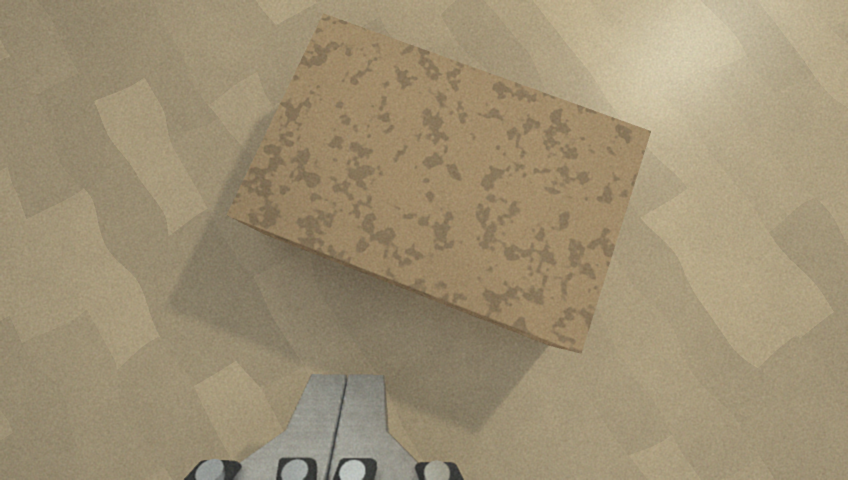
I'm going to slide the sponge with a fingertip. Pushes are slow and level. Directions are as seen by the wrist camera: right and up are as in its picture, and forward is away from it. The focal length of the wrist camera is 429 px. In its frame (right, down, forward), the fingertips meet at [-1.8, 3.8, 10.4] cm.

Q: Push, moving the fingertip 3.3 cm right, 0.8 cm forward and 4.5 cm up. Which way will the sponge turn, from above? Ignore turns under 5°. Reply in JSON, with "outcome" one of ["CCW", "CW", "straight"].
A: {"outcome": "CCW"}

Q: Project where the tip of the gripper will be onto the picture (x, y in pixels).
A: [480, 214]

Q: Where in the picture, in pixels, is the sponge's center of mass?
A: [441, 187]
